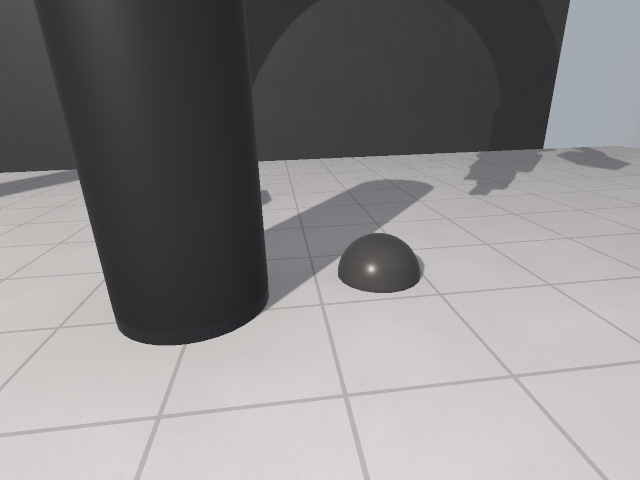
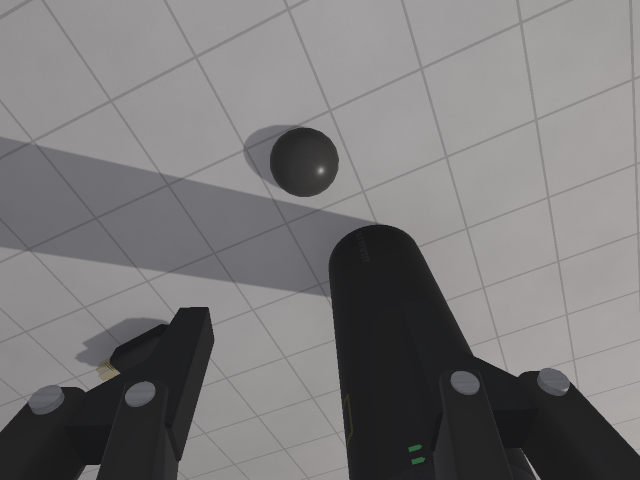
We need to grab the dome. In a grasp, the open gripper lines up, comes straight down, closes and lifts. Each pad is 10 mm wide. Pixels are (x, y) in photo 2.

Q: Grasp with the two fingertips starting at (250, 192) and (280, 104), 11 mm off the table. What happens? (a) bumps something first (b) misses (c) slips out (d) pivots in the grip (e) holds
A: b
